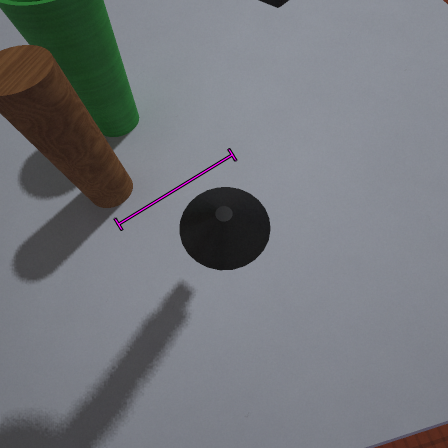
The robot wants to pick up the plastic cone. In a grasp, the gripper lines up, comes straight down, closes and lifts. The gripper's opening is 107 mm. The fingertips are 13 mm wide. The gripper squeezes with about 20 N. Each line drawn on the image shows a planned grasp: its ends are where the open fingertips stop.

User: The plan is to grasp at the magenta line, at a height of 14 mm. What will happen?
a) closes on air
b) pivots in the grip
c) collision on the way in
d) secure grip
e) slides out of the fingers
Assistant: a
